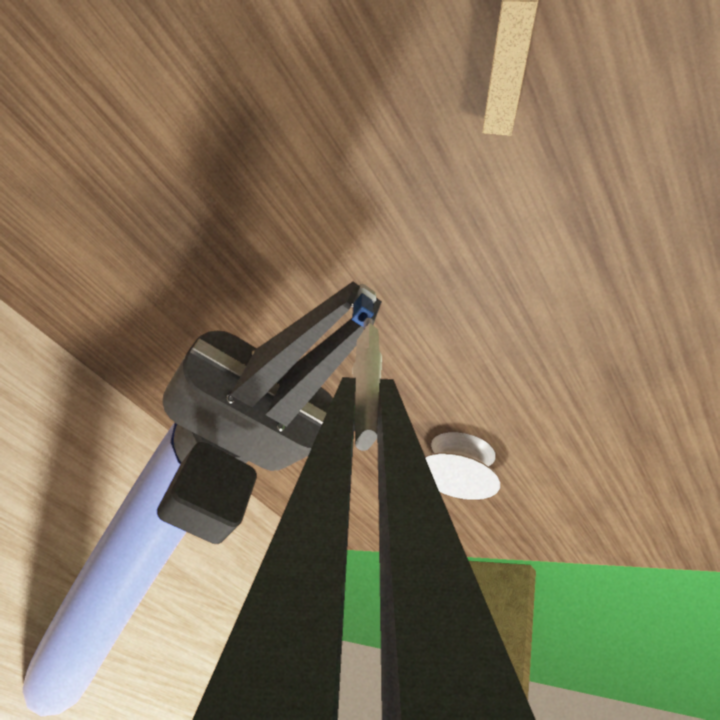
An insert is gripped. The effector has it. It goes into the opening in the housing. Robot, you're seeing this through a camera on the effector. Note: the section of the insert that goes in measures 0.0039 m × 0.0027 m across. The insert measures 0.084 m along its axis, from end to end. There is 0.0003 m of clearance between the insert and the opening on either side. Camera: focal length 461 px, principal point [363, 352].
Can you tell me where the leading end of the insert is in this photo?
[367, 322]
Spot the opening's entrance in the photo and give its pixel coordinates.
[362, 316]
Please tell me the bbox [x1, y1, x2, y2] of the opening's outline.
[357, 311, 367, 321]
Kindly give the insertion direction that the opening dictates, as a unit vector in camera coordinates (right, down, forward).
[0.00, -0.48, 0.88]
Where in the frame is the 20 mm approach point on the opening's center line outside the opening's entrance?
[362, 339]
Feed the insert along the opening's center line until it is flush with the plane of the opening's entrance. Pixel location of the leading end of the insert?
[367, 320]
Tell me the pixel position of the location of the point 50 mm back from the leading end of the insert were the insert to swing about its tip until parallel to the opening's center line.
[368, 390]
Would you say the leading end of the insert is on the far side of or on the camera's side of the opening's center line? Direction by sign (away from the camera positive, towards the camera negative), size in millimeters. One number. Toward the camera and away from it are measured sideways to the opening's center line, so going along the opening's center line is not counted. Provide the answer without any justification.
1.8
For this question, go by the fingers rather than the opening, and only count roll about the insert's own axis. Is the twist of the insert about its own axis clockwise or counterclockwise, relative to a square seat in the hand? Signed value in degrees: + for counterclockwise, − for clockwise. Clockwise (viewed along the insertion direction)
-32
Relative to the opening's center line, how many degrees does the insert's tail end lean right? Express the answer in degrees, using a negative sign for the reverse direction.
-1
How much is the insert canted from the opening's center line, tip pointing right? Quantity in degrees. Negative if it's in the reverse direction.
1
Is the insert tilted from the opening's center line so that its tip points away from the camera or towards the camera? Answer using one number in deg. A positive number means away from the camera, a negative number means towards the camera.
6
